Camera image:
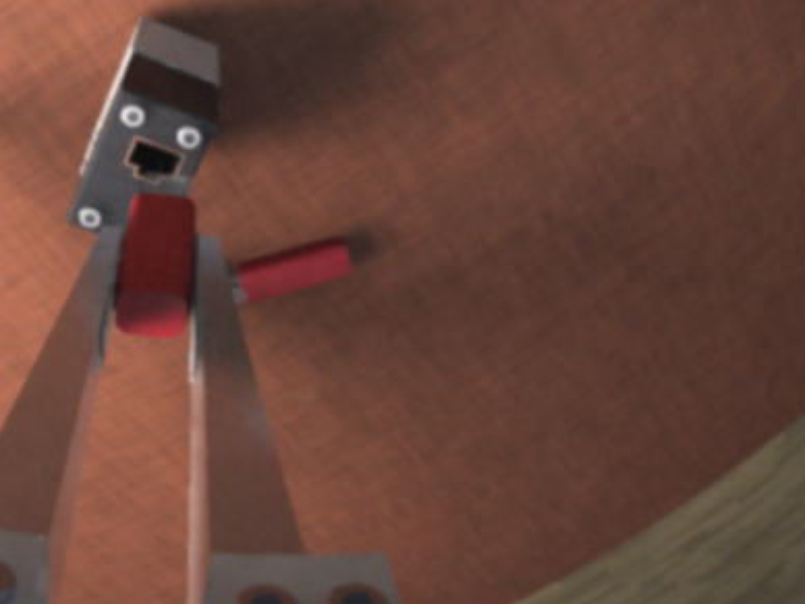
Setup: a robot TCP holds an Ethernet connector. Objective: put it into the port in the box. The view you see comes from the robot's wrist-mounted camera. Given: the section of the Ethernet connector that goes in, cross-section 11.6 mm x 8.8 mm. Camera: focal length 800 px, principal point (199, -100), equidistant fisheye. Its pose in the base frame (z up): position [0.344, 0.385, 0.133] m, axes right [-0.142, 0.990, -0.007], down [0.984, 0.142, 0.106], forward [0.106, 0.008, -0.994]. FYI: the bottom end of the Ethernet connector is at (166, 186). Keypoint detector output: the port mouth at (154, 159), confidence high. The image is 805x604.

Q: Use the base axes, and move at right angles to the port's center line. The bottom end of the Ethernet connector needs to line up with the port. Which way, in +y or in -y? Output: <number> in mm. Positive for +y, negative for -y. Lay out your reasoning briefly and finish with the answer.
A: Move right ≈ -3.8 mm, along [-0.02, 1.00, 0.00]
Move away from the camera ≈ -1.3 mm, along [1.00, 0.02, 0.00]
y: -3.8 × 1.0 + -1.3 × 0.02 = -3.8 mm
Answer: -3.8
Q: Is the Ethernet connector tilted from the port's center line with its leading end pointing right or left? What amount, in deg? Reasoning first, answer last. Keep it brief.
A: Leading end at (166, 186)
50 mm back along its center line: (152, 304)
If it were straight, that would be at (154, 305)
The difference has a component of 2.7 px left
At about 5.54 px/mm, that's 2.7 / 5.54 = 0.5 mm
Its tail end leans asin(0.5 / 50) = 1° that way, so its leading end points right
Answer: 1° right
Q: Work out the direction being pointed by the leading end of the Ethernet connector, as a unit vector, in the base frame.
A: [0.00, 0.01, -1.00]
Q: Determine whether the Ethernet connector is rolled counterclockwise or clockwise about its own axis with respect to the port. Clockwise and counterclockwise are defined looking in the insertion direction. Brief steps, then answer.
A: Across its leading end, its midline runs from (142, 183) to (191, 188)
Matched to the port, that would run from (144, 177) to (189, 194)
So it's rolled about 16° counterclockwise
Answer: Counterclockwise
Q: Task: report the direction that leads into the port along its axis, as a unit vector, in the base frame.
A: [0.00, 0.00, -1.00]
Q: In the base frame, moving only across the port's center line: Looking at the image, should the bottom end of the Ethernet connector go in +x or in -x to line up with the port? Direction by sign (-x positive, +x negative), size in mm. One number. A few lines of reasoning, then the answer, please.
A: Move right ≈ -3.8 mm, along [-0.02, 1.00, 0.00]
Move away from the camera ≈ -1.3 mm, along [1.00, 0.02, 0.00]
x: -3.8 × -0.02 + -1.3 × 1.0 = -1.2 mm
Answer: +1.2
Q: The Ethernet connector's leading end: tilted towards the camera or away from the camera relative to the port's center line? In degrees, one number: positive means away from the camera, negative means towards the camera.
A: 0
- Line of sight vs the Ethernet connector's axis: 27°
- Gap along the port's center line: 11.6 mm
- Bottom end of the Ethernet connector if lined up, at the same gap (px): (151, 179)
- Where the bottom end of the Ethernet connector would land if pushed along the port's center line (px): (169, 165)
